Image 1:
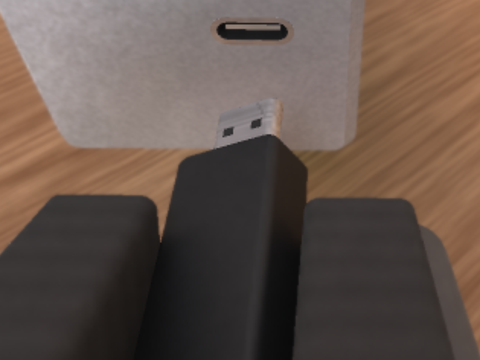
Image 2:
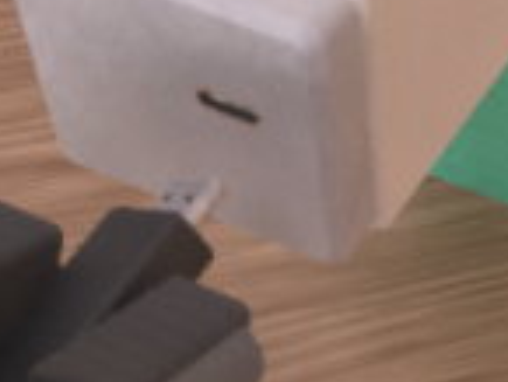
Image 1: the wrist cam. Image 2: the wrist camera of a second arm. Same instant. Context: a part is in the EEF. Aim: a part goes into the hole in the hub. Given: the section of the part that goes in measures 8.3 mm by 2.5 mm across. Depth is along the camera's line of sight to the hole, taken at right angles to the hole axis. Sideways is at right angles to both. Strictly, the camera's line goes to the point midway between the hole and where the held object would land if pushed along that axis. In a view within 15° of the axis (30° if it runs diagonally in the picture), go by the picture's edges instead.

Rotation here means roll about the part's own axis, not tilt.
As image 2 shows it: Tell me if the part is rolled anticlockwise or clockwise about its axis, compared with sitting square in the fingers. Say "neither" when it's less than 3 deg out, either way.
anticlockwise
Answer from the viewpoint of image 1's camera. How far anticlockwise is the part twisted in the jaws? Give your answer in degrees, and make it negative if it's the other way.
26
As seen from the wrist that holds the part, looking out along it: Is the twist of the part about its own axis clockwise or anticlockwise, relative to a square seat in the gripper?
anticlockwise
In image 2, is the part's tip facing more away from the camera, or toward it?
away
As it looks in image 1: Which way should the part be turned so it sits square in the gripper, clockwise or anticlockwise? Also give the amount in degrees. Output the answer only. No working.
clockwise, 26 deg
